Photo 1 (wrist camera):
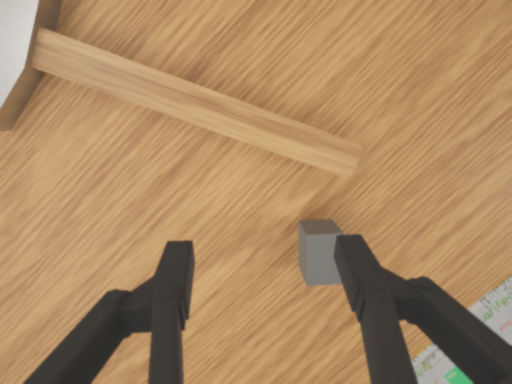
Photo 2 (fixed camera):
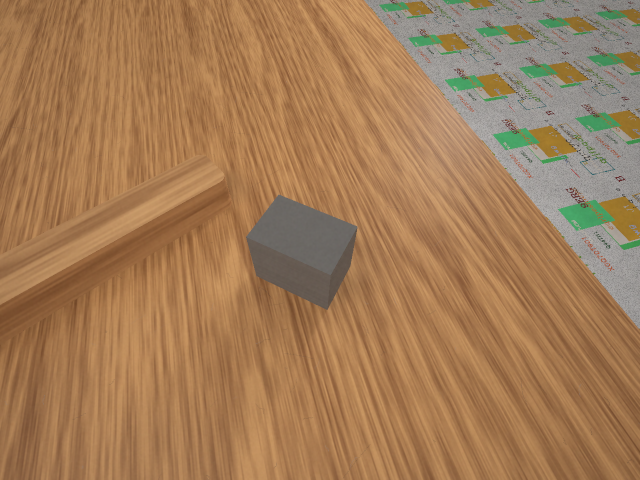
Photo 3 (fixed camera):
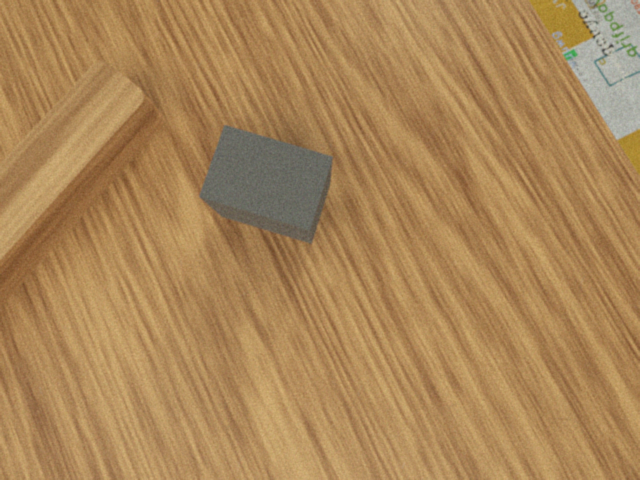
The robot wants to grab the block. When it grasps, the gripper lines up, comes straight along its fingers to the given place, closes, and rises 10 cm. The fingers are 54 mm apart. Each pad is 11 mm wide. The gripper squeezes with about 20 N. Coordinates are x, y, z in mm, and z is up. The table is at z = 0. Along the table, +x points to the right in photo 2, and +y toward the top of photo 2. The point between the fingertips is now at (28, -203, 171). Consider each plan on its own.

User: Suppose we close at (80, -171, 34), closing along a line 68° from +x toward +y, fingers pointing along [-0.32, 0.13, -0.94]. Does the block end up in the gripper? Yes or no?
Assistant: No

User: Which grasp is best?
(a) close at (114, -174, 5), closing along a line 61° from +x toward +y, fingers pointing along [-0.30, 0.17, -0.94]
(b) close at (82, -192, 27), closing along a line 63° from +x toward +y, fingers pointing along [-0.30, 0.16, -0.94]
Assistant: (a)

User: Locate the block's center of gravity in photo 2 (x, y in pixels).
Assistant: (303, 253)

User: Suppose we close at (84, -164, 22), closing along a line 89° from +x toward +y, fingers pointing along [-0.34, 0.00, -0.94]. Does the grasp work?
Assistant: No

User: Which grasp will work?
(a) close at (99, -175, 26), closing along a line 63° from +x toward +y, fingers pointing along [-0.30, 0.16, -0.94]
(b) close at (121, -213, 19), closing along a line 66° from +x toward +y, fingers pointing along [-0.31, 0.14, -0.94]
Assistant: (a)

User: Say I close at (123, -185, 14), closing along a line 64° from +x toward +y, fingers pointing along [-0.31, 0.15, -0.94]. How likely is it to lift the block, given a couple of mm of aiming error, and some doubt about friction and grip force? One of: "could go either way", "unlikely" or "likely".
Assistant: likely

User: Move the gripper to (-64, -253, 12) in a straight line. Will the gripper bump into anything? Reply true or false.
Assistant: true

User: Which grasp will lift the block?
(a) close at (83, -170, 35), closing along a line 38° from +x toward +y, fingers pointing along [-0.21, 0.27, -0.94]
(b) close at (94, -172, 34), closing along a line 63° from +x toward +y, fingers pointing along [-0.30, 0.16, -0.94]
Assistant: (b)

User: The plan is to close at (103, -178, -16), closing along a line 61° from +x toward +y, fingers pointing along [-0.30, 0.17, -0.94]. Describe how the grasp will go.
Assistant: A finger hits the table on the way in.

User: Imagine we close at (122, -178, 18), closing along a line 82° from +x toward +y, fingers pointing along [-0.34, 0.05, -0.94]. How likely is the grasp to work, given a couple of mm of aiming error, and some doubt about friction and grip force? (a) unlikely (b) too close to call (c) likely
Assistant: b
